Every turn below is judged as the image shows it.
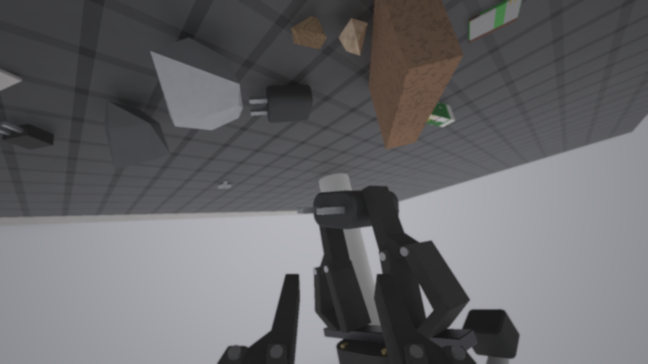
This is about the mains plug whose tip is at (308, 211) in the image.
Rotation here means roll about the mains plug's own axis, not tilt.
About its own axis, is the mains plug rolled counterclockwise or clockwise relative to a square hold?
Clockwise
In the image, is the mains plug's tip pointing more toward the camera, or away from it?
Toward
